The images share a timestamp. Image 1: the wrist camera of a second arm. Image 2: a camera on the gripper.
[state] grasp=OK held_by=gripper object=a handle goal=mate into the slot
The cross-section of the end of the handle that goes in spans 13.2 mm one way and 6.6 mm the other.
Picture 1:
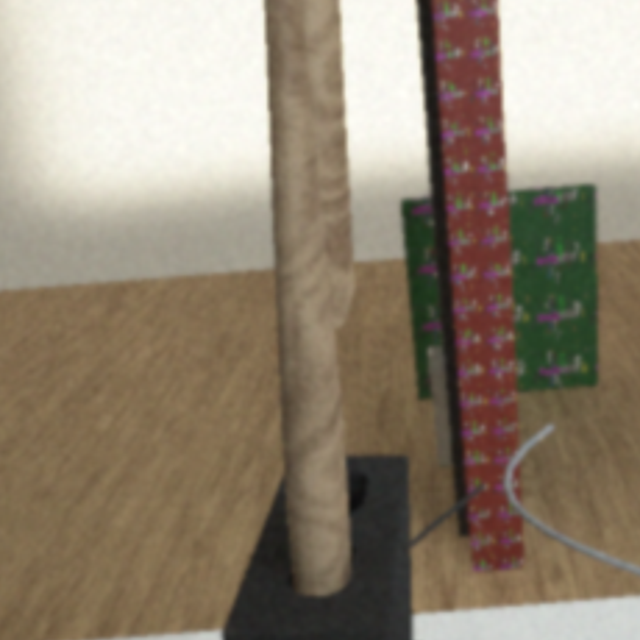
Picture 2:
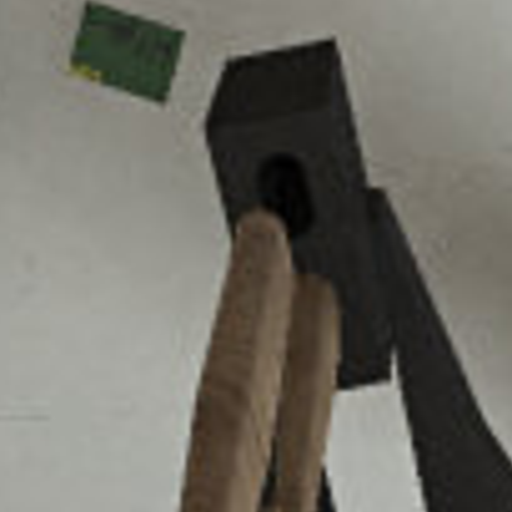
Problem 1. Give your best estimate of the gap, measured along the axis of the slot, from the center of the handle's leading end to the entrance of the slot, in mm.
26.5

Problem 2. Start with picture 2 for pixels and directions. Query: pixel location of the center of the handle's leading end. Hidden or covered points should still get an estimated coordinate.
[267, 244]

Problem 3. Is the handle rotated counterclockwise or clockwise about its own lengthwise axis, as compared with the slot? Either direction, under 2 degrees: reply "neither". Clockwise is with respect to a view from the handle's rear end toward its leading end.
neither

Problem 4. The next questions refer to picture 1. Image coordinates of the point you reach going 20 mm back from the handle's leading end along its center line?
[322, 179]

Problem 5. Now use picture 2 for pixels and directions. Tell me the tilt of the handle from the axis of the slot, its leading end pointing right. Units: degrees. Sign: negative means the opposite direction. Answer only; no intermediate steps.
0

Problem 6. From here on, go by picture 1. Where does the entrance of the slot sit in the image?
[341, 491]

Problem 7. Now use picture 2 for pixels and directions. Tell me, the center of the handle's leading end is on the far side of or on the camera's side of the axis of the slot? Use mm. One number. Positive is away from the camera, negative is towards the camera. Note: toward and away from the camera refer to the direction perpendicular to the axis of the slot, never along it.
-2.4

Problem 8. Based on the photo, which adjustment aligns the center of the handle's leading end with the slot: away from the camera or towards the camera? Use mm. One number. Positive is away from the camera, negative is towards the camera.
+2.4

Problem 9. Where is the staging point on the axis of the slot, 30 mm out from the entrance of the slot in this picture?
[272, 271]

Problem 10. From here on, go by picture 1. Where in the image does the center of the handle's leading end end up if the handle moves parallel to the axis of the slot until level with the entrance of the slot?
[340, 483]

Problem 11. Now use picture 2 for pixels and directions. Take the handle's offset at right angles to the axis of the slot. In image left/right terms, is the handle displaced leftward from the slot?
Yes

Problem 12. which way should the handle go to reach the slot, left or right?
right

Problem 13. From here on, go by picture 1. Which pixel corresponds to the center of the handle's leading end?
[330, 320]

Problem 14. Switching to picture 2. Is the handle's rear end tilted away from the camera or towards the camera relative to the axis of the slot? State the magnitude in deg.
0 degrees

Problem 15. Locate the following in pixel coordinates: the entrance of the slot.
[285, 196]

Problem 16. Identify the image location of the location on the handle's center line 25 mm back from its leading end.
[253, 319]

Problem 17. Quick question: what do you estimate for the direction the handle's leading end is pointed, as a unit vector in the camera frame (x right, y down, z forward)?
[-0.01, -0.32, 0.95]

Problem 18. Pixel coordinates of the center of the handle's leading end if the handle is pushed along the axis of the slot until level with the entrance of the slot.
[279, 180]
